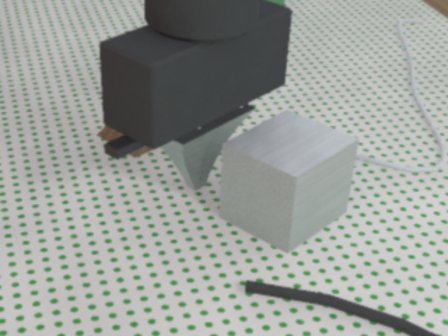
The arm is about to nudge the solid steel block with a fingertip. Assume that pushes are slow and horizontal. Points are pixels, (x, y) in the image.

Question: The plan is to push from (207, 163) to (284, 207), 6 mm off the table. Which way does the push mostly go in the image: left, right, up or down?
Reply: right

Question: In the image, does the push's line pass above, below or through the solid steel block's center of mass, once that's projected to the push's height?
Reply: Through it

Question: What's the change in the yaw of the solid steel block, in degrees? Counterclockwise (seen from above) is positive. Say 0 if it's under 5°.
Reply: 0
